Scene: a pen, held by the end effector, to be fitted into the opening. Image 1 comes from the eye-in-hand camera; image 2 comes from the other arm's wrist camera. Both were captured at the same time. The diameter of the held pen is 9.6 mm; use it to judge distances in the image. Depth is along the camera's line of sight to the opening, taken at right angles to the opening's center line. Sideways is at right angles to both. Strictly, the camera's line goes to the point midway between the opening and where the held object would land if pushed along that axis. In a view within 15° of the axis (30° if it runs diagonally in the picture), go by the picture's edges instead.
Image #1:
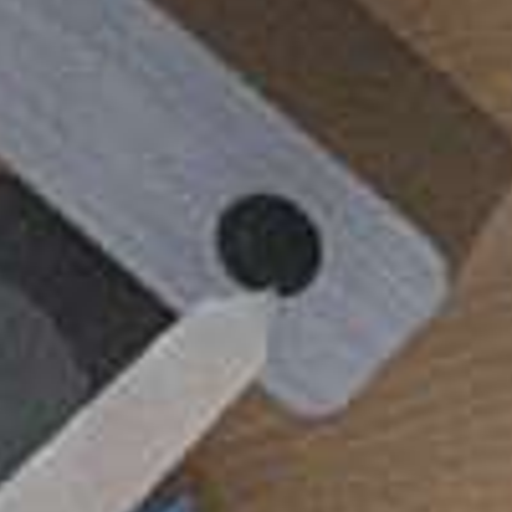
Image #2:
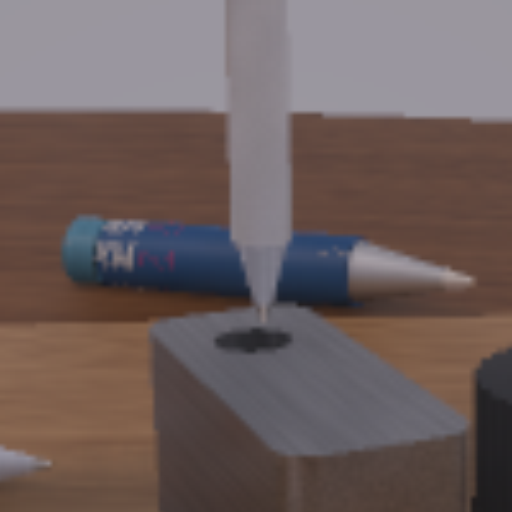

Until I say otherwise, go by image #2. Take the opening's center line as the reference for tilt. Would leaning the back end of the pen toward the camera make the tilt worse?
Yes
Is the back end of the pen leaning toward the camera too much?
Yes
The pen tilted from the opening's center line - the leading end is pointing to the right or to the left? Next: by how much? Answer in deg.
left, 0.5°
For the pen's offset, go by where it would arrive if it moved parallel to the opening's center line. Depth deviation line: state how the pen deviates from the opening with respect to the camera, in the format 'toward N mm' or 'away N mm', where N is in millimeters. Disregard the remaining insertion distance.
away 5 mm
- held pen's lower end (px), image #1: (273, 291)
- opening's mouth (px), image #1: (268, 246)
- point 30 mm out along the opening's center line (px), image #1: (166, 364)
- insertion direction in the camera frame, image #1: [0.43, -0.44, 0.79]
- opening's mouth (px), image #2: (253, 340)
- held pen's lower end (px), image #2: (263, 322)
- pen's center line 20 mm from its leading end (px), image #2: (260, 203)
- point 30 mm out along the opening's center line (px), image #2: (246, 154)
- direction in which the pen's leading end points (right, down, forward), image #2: [0.02, 0.92, 0.39]
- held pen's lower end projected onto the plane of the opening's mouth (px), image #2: (264, 331)
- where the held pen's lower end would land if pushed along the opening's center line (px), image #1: (277, 286)
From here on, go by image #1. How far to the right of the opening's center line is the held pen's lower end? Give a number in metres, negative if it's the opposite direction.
0.004
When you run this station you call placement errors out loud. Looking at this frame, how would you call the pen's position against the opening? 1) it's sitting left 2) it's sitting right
2
